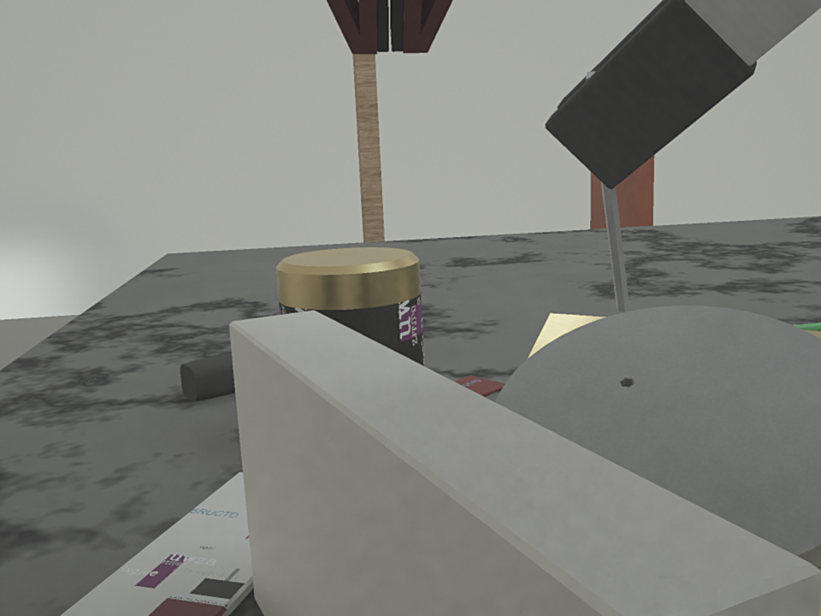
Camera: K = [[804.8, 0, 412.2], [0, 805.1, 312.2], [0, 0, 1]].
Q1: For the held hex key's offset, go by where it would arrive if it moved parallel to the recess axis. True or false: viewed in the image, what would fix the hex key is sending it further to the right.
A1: False
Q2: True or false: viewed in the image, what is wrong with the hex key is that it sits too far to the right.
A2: True
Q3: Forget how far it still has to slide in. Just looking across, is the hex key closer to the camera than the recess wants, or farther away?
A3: farther away
